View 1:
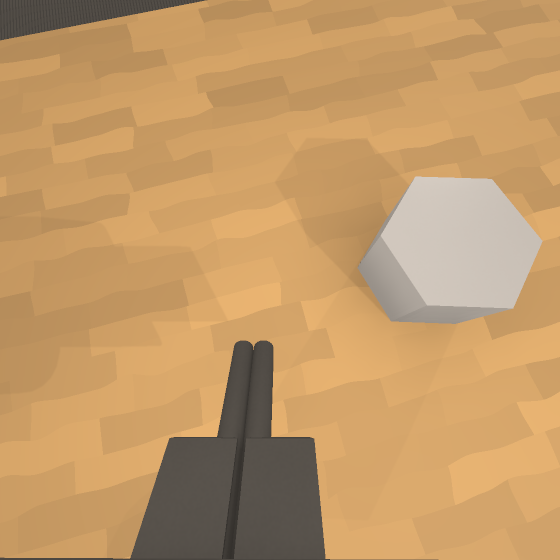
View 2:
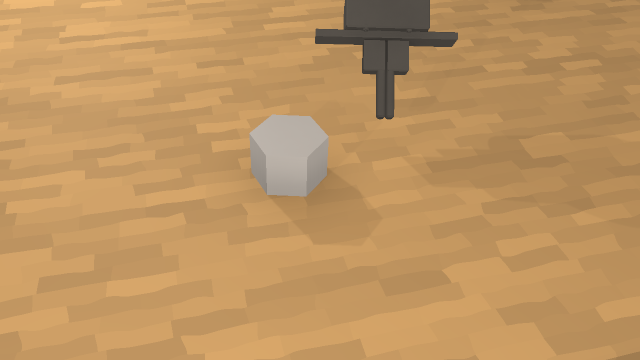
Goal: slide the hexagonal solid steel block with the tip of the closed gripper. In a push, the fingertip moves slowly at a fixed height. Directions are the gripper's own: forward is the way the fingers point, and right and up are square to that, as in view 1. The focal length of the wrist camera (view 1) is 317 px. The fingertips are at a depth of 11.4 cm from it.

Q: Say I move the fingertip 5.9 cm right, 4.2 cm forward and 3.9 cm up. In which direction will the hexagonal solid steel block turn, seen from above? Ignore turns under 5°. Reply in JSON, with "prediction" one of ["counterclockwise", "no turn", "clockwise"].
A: {"prediction": "clockwise"}

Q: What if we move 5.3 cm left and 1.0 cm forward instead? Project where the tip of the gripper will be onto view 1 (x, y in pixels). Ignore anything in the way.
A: (119, 332)

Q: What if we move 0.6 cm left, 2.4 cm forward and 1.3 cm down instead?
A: (245, 333)

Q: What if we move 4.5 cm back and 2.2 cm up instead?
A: (232, 421)
